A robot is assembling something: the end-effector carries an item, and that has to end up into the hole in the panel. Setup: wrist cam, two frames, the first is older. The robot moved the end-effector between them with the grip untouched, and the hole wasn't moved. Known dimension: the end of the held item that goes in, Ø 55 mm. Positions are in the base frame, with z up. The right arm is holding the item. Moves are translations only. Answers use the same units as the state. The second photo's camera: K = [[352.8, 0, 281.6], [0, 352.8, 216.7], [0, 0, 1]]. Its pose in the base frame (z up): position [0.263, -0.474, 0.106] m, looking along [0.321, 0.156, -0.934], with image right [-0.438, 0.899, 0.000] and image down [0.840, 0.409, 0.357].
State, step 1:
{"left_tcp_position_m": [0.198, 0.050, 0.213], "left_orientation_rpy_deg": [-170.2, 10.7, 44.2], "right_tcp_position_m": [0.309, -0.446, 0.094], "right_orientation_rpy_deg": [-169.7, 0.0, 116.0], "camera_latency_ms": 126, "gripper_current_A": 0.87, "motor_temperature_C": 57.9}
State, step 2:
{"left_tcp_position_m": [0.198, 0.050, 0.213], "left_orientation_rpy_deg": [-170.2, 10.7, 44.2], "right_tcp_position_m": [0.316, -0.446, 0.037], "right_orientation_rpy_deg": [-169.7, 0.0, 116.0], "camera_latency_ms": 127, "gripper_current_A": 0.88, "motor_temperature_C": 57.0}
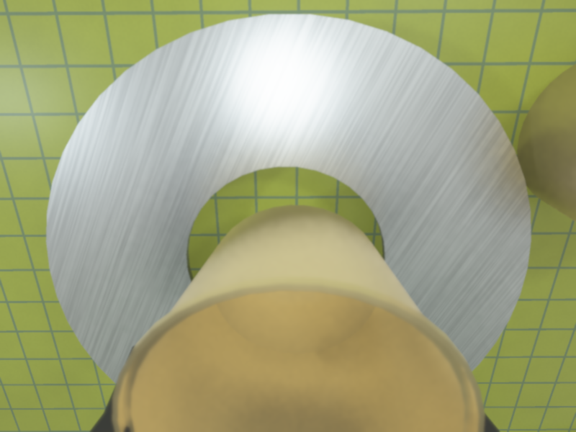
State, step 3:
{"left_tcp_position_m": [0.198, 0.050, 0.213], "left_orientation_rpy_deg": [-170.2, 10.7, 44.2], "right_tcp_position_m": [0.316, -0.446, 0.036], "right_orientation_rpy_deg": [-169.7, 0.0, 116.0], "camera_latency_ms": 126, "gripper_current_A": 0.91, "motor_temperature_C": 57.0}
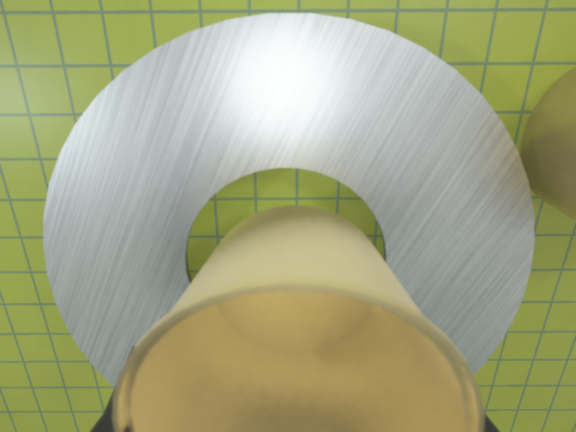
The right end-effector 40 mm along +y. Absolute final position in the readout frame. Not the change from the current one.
[0.316, -0.406, 0.036]

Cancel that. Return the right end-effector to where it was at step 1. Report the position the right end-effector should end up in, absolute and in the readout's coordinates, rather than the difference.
[0.309, -0.446, 0.094]
